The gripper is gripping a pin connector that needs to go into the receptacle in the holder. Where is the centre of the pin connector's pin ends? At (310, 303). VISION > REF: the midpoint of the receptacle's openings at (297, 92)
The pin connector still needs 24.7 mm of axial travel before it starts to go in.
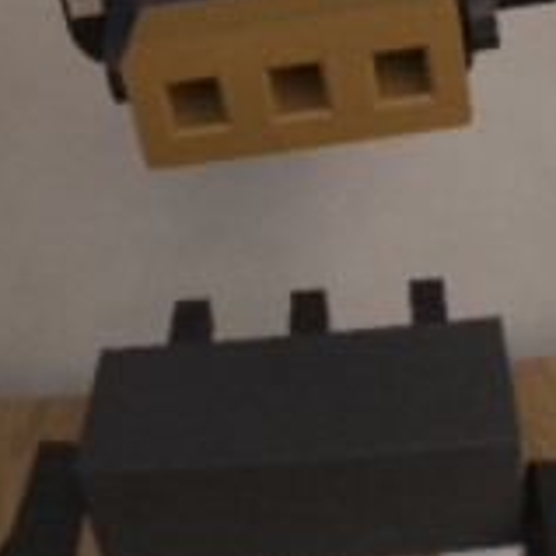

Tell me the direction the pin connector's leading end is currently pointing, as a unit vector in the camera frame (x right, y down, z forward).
[-0.02, -0.42, 0.91]

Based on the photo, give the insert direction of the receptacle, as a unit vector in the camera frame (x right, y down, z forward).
[-0.02, -0.42, 0.91]

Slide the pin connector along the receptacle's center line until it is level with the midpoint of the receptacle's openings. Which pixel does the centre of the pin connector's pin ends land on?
(314, 182)

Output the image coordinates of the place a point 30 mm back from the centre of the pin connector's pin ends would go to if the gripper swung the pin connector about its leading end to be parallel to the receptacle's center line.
(303, 508)

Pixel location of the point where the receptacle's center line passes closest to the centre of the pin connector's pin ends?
(289, 205)

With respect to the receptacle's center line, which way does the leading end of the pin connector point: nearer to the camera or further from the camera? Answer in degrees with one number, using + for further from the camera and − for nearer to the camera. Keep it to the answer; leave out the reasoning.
0

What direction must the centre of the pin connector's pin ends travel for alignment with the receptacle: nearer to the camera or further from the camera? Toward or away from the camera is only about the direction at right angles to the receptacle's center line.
Nearer

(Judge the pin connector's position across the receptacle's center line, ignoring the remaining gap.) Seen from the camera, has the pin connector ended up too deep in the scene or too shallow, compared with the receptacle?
Too deep

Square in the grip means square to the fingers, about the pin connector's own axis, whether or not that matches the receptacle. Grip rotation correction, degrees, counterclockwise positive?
-9°

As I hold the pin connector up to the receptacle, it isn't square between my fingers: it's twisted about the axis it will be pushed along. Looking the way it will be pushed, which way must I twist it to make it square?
Clockwise

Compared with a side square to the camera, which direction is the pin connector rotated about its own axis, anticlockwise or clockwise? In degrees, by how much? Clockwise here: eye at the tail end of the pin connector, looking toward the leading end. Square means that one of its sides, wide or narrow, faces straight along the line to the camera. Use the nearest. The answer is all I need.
Anticlockwise, 9 degrees

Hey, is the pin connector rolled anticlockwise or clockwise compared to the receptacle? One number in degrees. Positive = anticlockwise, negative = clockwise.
-3

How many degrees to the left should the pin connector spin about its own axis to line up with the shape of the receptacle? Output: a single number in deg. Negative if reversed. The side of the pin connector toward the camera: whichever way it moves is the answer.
3

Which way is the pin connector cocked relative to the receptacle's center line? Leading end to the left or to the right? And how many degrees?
0 degrees
